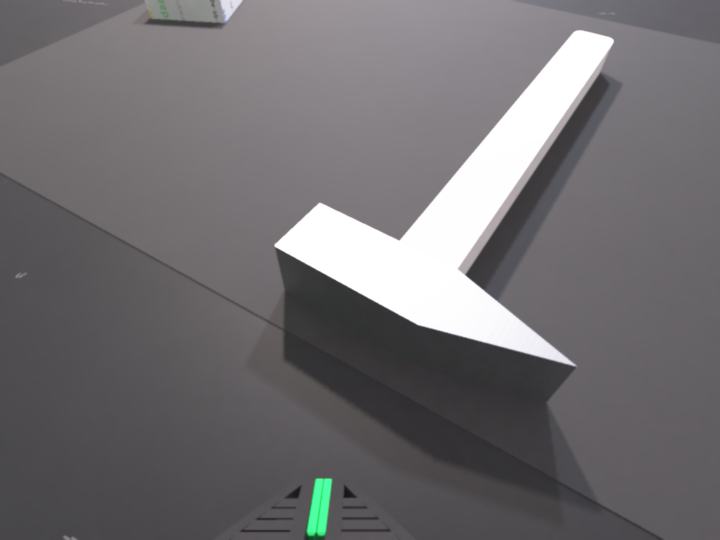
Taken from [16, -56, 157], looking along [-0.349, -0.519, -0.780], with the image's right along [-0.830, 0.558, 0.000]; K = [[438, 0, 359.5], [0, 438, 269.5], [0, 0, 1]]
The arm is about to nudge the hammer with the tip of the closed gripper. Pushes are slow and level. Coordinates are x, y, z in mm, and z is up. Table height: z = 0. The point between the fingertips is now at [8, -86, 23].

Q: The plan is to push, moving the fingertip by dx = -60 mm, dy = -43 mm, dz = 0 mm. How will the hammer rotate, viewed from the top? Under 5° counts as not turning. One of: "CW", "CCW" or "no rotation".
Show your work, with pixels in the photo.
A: The push goes from [324, 485] to [402, 287].
In the photo, it goes mostly up.
The center of mass is at [414, 267]. Projected to the push's height, it's at [416, 254].
The push's line passes through the center of mass.
Pushing up, through the center of mass, slides it with almost no turn.
Answer: no rotation

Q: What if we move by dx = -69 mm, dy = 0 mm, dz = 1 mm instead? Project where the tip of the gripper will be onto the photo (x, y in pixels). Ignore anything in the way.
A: [501, 359]

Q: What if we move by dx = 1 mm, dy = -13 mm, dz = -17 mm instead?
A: [304, 464]
